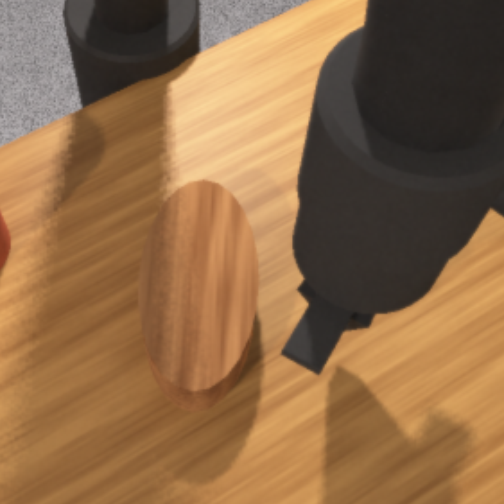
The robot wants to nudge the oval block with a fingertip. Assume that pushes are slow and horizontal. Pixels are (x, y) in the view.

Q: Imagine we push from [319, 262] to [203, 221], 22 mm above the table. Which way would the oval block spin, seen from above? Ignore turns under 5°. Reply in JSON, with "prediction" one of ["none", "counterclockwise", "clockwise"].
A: {"prediction": "counterclockwise"}
